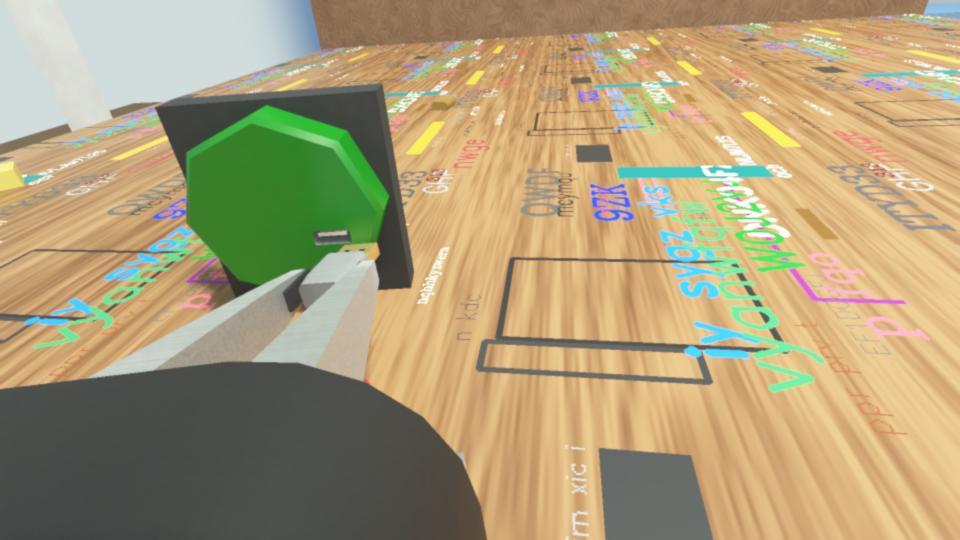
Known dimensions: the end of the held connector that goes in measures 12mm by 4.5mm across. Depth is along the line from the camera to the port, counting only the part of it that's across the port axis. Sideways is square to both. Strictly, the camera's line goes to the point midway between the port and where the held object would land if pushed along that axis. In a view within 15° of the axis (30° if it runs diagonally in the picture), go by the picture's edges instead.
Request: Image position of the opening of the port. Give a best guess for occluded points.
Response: (332, 237)

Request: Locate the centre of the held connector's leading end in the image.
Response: (362, 249)

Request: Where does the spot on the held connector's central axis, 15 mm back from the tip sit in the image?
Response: (345, 269)

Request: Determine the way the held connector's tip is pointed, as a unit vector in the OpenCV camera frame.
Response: [0.12, -0.45, 0.88]

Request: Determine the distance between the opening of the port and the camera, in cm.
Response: 16.6 cm

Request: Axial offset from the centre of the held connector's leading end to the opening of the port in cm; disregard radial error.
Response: 0.11 cm

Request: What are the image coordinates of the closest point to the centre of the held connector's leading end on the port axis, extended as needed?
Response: (331, 238)

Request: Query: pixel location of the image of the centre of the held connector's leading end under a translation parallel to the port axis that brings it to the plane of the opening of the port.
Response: (362, 248)

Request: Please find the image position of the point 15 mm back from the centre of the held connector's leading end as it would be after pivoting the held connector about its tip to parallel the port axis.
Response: (352, 273)

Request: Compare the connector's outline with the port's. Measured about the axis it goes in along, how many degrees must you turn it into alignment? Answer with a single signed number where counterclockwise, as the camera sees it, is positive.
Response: -4 degrees

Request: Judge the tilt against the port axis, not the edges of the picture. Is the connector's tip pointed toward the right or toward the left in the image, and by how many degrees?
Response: Toward the right, 9°

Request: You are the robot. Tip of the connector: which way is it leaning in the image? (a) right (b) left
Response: a

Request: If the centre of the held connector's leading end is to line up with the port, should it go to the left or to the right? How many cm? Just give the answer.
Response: 1.06 cm left

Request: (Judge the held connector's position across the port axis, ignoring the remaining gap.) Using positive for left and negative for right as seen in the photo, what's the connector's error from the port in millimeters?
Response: -10.6 mm

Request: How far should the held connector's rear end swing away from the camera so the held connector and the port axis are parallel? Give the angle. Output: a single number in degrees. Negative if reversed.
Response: 0
